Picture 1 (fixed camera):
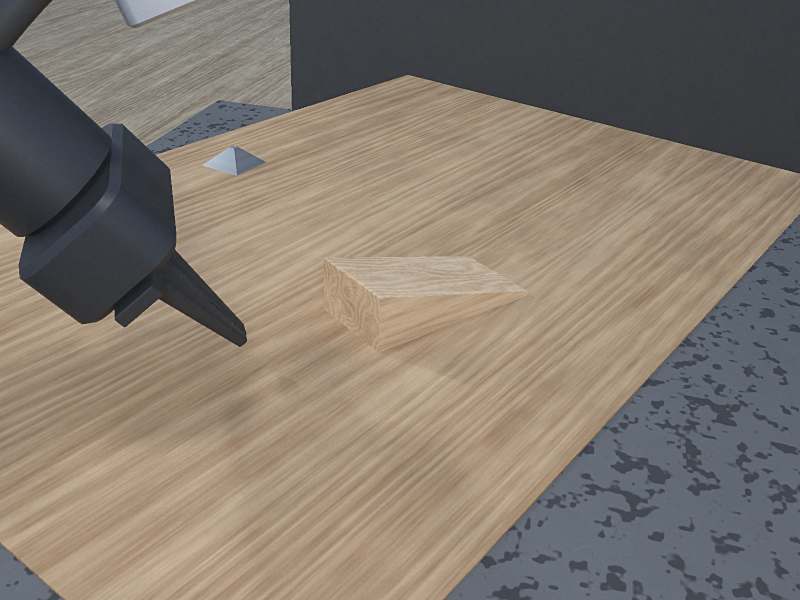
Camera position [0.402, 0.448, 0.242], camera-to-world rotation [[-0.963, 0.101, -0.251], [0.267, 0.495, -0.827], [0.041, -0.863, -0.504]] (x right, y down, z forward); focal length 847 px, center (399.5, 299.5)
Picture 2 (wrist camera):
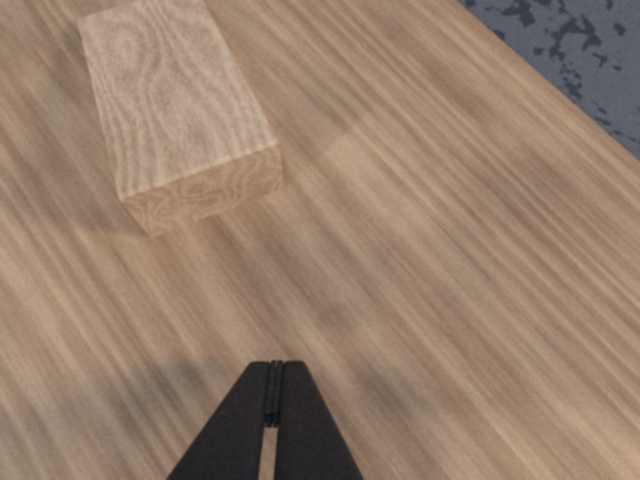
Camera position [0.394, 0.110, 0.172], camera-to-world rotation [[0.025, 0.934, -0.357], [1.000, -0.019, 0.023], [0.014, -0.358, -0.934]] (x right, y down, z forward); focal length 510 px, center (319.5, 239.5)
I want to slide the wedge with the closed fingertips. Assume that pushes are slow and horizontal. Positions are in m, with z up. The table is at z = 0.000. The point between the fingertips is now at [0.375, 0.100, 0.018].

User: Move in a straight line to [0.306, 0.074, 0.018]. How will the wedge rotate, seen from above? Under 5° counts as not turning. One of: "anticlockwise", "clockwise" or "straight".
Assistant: straight

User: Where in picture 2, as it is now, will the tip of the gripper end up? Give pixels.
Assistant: [200, 161]

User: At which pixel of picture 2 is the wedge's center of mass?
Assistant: [179, 113]

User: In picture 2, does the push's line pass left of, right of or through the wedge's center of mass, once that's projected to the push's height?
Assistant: Through it
